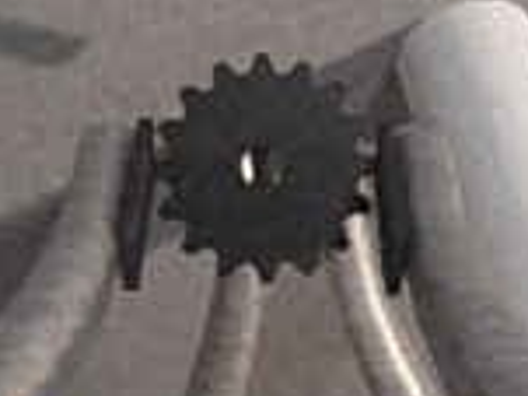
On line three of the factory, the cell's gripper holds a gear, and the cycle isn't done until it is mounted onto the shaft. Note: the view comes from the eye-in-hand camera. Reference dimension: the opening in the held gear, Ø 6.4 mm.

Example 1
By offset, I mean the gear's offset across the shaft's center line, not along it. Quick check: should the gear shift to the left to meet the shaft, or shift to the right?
It should shift to the right.
